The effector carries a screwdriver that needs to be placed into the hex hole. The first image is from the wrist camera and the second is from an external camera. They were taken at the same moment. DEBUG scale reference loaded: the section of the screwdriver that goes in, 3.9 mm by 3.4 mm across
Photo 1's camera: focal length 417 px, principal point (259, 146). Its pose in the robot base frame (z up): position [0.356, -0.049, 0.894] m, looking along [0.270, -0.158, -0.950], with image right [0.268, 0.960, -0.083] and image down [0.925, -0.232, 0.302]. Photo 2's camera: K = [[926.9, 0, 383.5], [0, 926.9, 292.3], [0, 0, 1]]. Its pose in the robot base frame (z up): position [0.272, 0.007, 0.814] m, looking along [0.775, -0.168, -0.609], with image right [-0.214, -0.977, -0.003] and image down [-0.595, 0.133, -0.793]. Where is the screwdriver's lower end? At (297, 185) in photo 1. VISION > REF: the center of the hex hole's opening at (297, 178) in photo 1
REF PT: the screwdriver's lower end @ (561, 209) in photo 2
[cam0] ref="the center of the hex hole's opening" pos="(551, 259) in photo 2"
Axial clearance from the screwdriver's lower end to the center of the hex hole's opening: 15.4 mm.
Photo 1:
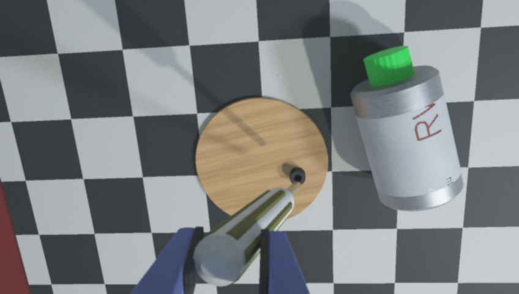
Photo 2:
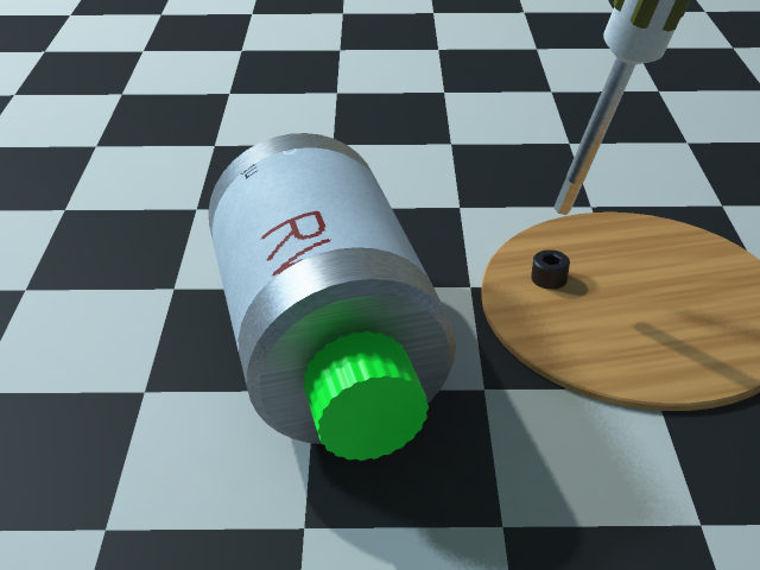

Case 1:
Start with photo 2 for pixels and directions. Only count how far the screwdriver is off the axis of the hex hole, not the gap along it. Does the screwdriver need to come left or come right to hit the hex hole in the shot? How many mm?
Left, 0.8 mm

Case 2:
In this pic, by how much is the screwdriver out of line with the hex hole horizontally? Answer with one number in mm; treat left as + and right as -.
-0.8 mm

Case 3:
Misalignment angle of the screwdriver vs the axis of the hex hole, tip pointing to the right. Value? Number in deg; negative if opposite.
-11

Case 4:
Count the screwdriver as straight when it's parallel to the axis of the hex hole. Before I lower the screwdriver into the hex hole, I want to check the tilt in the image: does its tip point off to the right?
No

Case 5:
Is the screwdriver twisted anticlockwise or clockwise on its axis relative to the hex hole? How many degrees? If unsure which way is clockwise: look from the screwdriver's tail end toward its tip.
Can't tell exactly from this view: probably between 40° clockwise and 11° clockwise. A closer look or another angle would help.

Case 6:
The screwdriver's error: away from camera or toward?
Toward the camera.

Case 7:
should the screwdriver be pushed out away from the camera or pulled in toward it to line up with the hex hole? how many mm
pushed out away from the camera, 2.6 mm

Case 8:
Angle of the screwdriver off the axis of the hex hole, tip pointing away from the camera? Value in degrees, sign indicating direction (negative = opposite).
12

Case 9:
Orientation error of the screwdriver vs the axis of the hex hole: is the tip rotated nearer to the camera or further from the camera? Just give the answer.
Further
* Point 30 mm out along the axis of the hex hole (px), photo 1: (297, 202)
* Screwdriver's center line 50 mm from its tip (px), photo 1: (277, 204)
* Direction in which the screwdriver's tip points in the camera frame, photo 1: [0.24, -0.06, 0.97]
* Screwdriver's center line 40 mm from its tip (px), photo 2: (623, 66)
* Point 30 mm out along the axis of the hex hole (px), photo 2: (566, 145)
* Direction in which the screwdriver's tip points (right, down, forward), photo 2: [-0.14, 0.61, 0.78]
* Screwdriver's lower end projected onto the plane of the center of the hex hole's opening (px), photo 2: (554, 265)
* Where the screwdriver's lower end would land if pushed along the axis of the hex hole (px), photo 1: (297, 173)
